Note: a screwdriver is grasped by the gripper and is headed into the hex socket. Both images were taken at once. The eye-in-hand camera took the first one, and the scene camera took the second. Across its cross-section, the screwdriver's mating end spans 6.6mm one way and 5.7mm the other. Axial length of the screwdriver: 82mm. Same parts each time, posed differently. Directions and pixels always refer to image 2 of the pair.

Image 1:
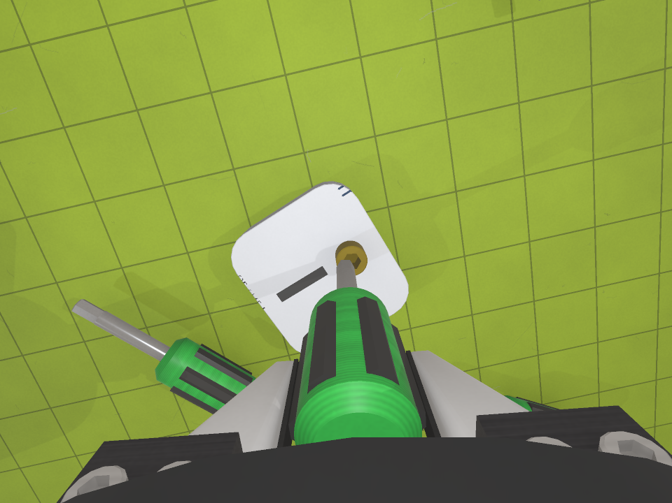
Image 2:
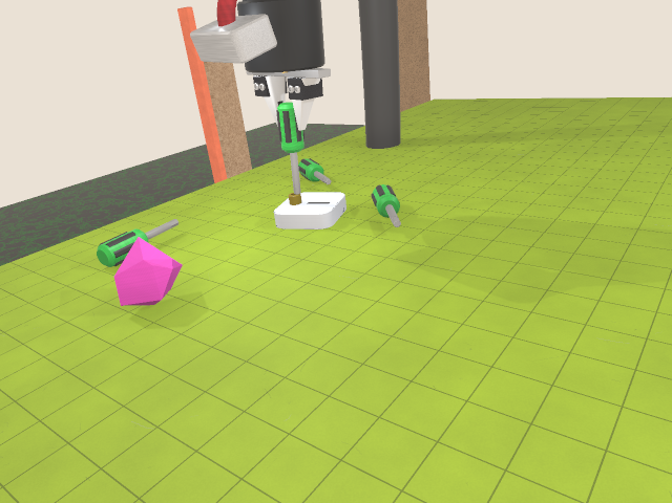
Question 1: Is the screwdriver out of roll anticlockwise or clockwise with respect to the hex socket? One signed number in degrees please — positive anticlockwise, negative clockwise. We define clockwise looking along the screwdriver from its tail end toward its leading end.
-3
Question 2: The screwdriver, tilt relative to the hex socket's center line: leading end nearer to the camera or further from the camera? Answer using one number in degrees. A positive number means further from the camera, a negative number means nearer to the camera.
+1
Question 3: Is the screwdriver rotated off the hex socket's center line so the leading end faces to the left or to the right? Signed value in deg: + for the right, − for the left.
-3
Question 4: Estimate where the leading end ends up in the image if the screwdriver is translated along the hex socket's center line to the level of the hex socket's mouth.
[297, 194]

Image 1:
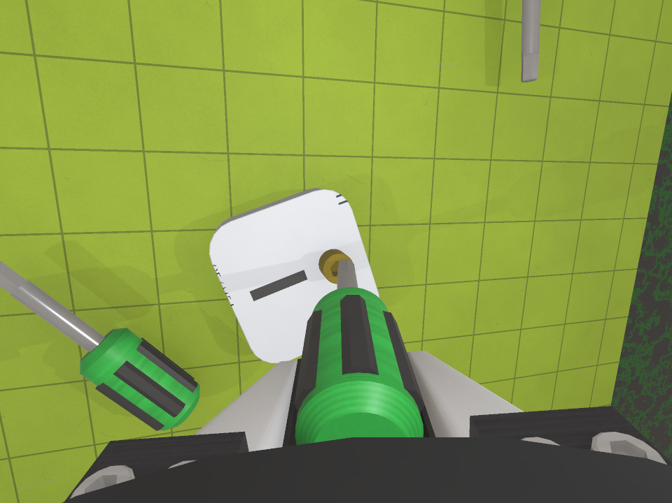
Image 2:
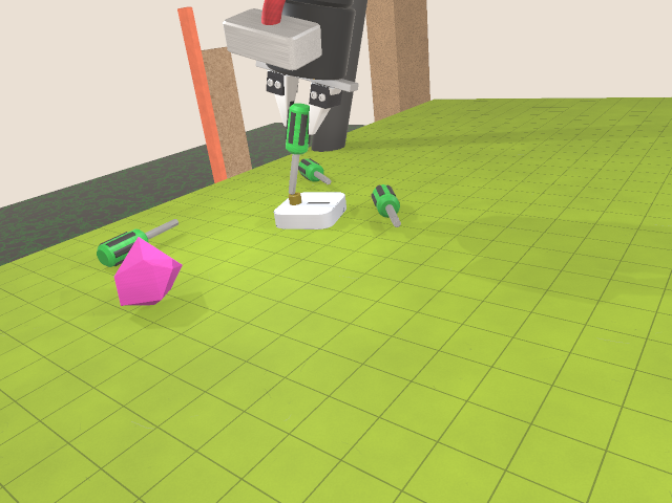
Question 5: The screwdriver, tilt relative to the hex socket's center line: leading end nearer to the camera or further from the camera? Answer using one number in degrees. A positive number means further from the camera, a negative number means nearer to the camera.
+7
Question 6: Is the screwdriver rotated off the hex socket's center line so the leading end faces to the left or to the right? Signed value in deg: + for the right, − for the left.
-14
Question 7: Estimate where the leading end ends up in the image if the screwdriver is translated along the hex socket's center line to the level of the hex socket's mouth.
[291, 194]

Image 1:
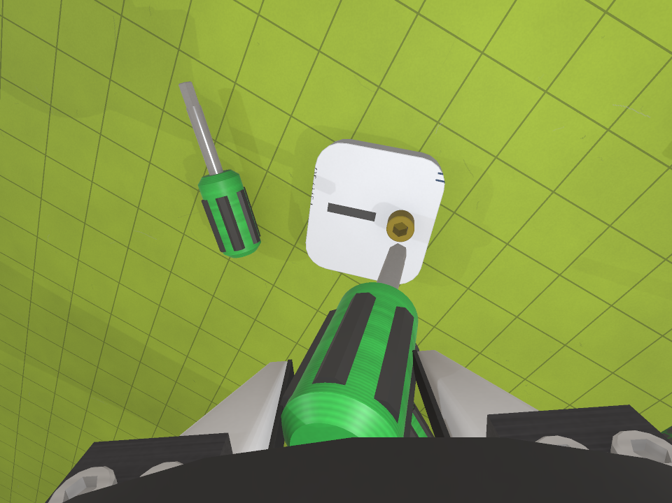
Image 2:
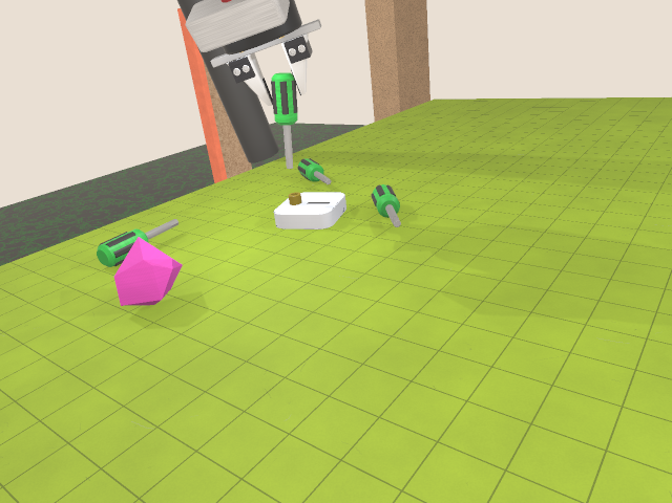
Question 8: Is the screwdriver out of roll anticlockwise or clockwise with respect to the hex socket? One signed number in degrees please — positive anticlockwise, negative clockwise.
+14
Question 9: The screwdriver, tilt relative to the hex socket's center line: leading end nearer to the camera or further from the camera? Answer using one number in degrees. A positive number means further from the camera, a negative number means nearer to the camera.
+2
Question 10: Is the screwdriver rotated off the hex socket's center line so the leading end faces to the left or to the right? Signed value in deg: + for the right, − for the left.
-4
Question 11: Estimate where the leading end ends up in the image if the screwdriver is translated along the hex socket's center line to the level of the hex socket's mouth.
[293, 194]
